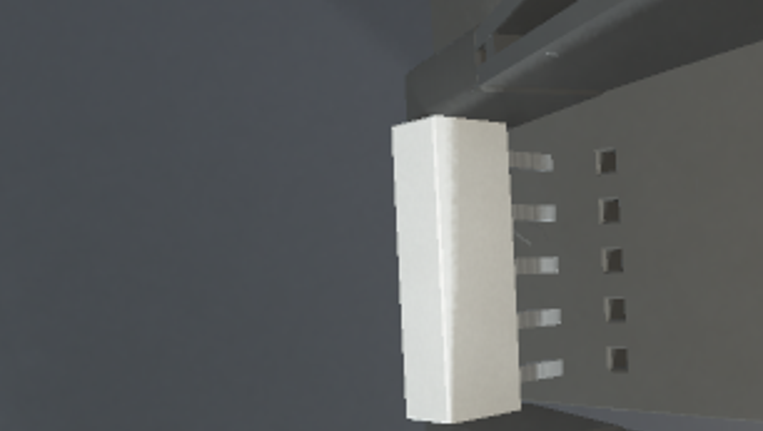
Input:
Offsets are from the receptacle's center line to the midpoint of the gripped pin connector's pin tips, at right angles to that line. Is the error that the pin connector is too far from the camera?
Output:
Yes
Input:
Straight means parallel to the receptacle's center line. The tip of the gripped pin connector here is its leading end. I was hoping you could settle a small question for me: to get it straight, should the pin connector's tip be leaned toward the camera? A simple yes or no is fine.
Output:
Yes
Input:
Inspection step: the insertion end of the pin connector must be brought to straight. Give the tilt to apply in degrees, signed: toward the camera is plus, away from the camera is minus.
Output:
3°
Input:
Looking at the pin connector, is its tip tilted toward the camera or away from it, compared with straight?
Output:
away
